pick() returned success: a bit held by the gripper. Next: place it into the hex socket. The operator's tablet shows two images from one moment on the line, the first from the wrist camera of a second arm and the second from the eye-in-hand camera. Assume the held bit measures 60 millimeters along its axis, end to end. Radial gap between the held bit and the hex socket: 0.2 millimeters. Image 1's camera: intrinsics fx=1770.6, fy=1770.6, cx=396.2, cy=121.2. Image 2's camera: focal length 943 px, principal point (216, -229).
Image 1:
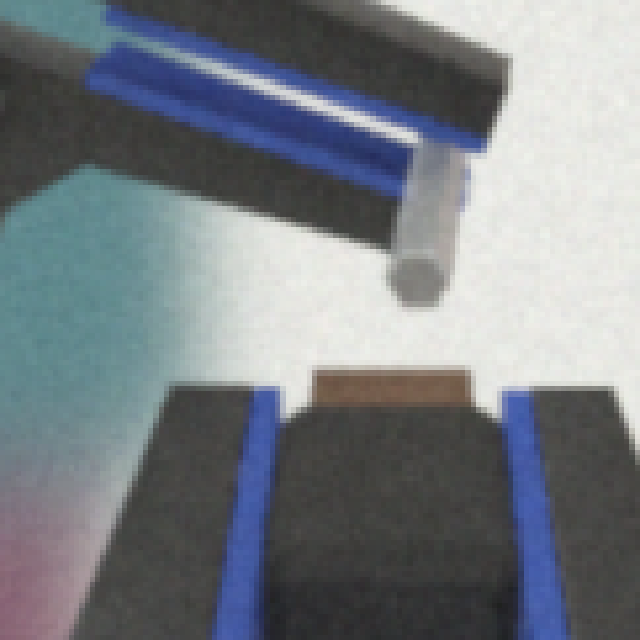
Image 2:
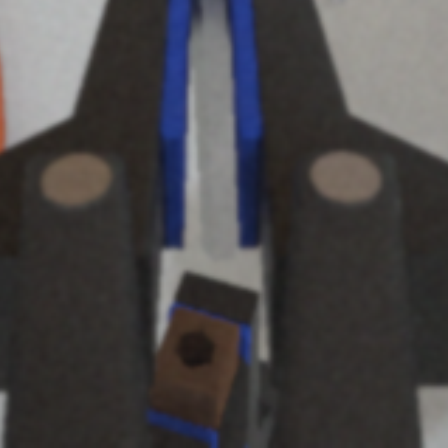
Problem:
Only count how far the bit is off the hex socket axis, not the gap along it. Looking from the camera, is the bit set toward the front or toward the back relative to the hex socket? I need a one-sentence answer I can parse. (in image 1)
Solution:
It is set toward the front.
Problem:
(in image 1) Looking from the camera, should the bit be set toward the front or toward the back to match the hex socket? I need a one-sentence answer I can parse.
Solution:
It should be set toward the back.
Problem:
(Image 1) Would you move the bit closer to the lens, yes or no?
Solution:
No
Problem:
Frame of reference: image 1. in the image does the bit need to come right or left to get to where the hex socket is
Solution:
left
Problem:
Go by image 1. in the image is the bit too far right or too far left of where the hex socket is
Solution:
too far right
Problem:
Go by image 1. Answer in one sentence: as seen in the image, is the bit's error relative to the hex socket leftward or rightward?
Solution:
Its error is rightward.
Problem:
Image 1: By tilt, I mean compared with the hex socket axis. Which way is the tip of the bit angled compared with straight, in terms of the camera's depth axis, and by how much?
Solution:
Toward the camera, 4°
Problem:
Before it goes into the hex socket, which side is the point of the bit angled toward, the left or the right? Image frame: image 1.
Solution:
It's angled toward the left.
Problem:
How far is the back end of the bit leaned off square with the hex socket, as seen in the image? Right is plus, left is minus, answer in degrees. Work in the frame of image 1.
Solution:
4°
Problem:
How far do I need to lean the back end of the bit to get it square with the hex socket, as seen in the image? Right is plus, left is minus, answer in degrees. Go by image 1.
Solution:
-4°
